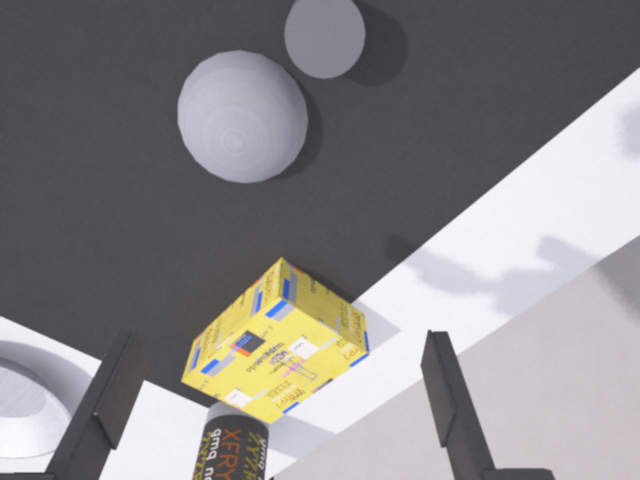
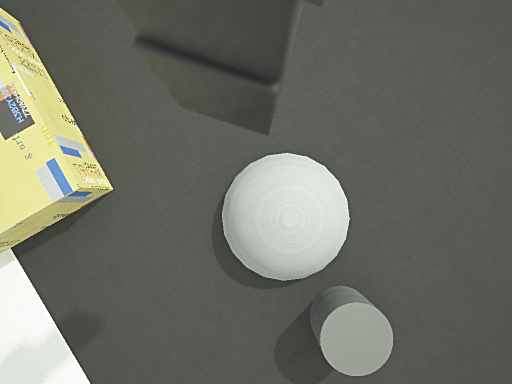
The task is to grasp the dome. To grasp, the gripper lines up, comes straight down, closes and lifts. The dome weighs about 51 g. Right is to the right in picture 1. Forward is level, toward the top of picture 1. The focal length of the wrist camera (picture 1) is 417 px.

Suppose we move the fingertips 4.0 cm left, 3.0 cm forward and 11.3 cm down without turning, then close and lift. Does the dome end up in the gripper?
No

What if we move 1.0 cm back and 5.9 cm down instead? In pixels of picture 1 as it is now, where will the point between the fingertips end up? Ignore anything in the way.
(293, 259)

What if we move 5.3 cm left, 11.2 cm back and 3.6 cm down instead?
(200, 438)

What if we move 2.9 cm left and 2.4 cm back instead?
(205, 396)

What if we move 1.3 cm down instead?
(286, 317)

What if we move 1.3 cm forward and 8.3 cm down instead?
(293, 188)

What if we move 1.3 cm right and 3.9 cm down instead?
(323, 270)

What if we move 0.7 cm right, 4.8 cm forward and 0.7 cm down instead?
(303, 206)

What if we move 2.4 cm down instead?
(288, 295)
